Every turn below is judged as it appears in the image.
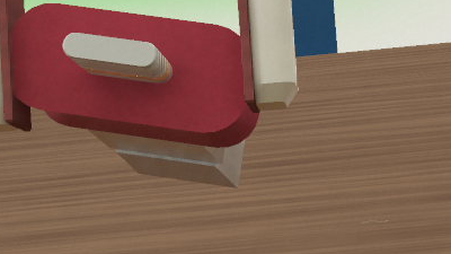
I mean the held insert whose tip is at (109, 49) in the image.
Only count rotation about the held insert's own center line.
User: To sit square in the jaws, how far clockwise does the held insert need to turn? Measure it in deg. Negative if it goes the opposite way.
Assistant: -13
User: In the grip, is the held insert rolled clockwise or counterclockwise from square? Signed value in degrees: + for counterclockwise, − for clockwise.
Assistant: -13
